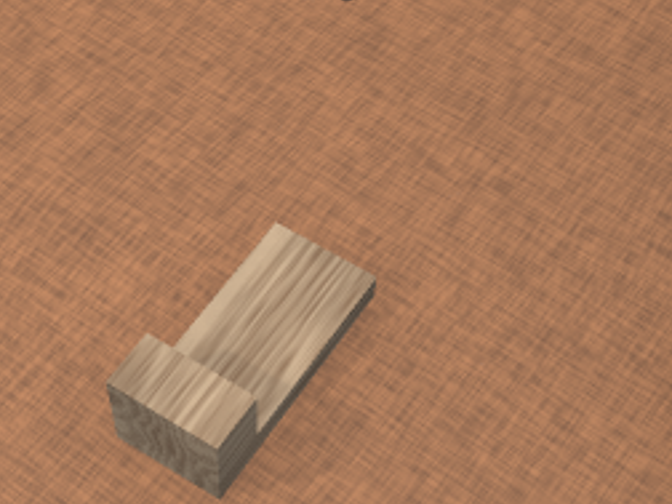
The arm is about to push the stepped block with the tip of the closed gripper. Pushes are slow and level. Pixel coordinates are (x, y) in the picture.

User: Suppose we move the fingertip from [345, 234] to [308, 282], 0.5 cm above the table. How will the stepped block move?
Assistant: It slides along with almost no turn.
